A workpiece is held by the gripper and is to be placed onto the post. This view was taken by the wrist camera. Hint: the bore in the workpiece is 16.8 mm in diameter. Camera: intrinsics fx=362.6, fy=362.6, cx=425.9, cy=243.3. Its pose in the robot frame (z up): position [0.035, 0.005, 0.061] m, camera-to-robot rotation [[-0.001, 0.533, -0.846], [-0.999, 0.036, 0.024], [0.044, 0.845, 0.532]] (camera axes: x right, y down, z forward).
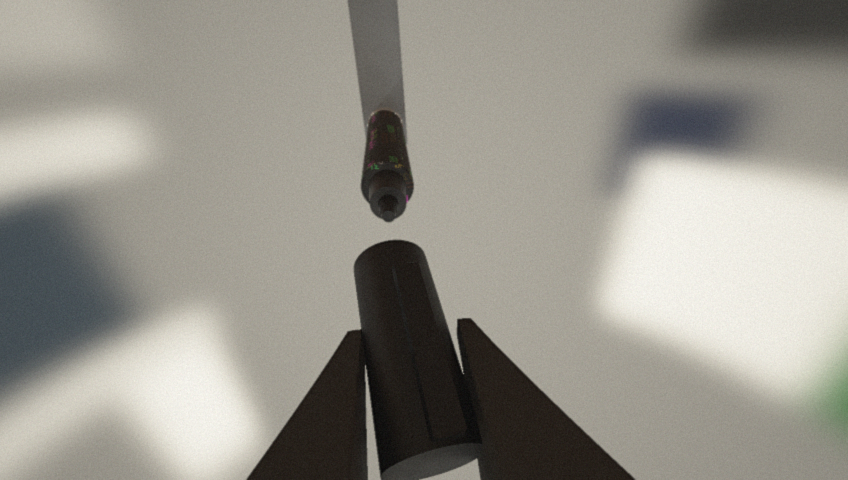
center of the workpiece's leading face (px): [390, 264]
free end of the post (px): [388, 216]
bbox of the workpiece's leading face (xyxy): [353, 238, 425, 287]
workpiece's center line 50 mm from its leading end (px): [433, 460]
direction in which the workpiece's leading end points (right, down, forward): [-0.23, -0.71, 0.67]
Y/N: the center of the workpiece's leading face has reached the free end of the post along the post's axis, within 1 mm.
no
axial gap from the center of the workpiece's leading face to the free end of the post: 32.7 mm
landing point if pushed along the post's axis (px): [388, 212]
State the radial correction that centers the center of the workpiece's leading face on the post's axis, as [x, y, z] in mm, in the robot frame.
[0.0, 0.1, 1.8]
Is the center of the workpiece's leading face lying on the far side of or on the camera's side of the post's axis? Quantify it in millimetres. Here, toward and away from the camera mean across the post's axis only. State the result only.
camera's side, 1.8 mm
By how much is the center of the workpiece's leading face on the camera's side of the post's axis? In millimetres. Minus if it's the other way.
1.8
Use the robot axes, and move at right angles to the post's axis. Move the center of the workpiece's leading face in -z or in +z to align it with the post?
+z
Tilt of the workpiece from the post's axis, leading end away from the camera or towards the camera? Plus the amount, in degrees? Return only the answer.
towards, 14 degrees
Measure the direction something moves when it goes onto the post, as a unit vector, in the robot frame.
[-0.99, 0.11, 0.00]
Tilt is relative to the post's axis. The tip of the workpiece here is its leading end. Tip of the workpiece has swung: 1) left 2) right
1
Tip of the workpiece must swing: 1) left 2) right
2
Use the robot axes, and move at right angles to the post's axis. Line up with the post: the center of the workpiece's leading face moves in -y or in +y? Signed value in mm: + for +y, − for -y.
0.1
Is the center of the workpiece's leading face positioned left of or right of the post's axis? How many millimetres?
0.0 mm
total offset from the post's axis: 1.8 mm
